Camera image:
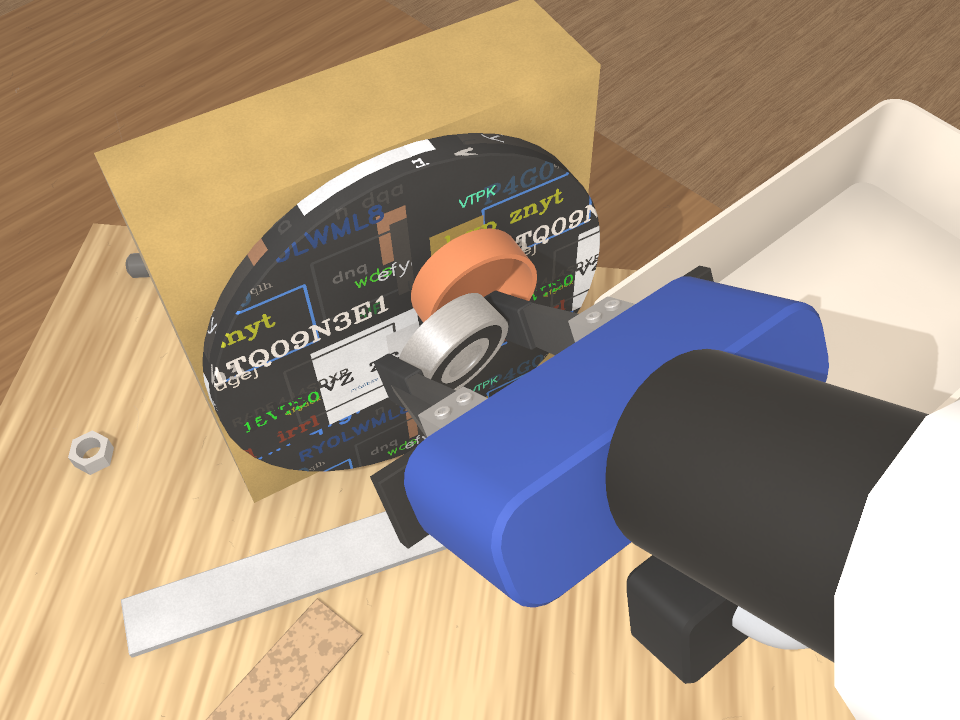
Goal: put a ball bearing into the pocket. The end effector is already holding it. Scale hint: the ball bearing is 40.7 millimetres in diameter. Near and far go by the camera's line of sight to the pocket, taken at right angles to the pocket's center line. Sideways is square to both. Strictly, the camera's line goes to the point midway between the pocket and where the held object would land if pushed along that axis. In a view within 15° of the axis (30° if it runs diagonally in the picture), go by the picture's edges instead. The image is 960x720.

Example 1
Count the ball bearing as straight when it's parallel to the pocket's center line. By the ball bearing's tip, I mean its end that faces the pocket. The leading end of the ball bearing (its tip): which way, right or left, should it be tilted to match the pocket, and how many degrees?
Right, 8°

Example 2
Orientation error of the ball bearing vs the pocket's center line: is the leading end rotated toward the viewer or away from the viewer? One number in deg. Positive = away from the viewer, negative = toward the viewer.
-13

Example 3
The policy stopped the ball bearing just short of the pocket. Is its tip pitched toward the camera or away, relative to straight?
Its tip is pitched toward the camera.
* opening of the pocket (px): [484, 302]
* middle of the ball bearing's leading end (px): [441, 335]
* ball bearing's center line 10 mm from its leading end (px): [459, 354]
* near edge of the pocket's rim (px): [466, 274]
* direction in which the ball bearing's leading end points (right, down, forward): [-0.65, -0.68, 0.32]
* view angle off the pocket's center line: 56 degrees
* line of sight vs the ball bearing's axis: 69 degrees
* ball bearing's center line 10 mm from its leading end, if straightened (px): [454, 354]
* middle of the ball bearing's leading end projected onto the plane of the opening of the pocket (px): [434, 325]
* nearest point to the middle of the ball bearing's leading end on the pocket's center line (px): [491, 311]
